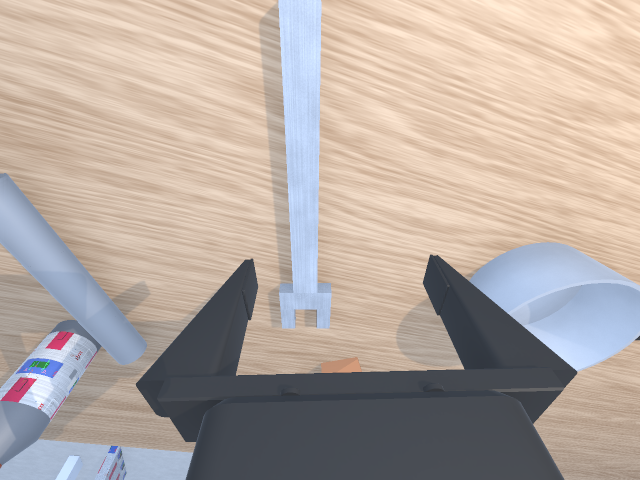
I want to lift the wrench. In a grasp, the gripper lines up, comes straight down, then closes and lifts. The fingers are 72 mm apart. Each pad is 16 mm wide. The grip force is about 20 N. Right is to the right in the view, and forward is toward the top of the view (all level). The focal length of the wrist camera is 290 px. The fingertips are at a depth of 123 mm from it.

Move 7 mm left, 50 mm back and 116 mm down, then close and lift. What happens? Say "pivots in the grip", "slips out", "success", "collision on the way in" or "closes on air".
success

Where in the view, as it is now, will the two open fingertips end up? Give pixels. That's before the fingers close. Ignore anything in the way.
(276, 226) and (361, 225)

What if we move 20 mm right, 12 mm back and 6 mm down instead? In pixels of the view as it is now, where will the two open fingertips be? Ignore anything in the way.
(304, 282) and (459, 279)

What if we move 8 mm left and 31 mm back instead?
(247, 321) and (396, 317)

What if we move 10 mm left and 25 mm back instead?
(240, 313) and (393, 309)

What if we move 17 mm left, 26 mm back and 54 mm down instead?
(247, 247) and (362, 244)
